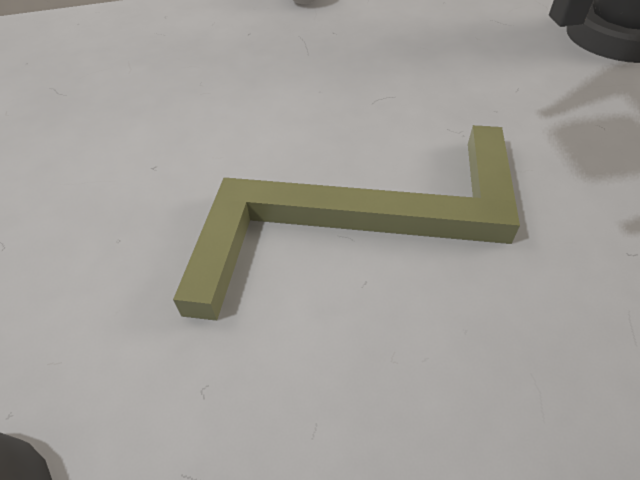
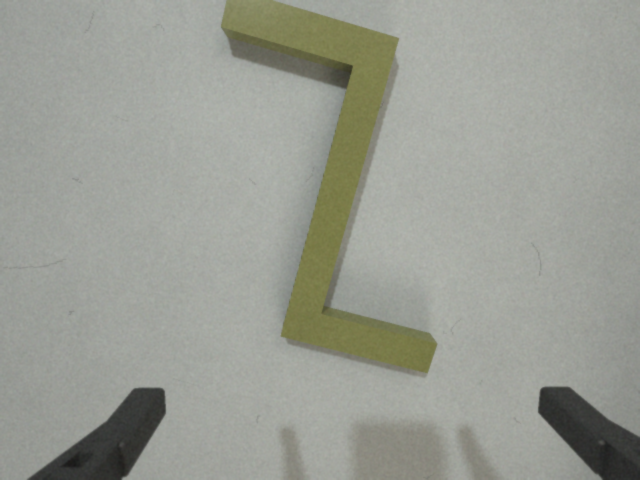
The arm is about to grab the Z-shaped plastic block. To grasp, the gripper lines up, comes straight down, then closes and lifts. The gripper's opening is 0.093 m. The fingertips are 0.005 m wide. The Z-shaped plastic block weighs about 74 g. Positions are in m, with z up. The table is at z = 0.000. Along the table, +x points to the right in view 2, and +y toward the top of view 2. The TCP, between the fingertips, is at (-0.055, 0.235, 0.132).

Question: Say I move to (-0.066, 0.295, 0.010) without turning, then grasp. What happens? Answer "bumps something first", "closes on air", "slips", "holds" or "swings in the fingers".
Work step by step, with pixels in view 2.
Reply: Open fingertips: (223, 165) and (401, 166)
Their height above the table: 0.010 m
Way in: clear.
The fingers overlap it by 0.005 m from their tips.
Width at the pads: 0.018 m
Once gripped, the pads press on it about 10° from head-on.
Weight: about 74 g
Center of mass: (335, 195), 0.016 m horizontally from the middle of where it's gripped
The pads can hold that.
Answer: holds

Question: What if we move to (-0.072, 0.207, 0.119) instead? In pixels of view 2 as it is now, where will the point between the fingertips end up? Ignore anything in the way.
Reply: (291, 463)

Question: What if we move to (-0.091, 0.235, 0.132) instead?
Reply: (210, 401)
